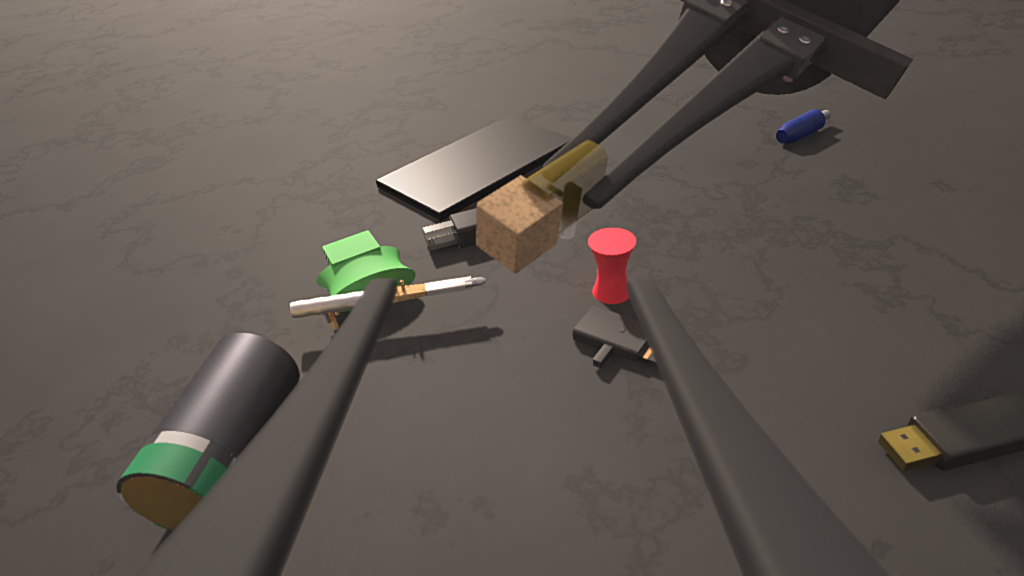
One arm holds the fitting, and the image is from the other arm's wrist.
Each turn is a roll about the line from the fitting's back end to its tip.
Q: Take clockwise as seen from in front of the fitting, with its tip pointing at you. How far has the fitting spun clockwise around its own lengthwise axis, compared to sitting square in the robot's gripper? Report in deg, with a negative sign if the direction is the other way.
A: -5

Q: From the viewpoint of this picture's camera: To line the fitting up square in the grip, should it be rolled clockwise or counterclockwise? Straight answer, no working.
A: clockwise

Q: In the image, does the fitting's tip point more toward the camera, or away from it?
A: toward
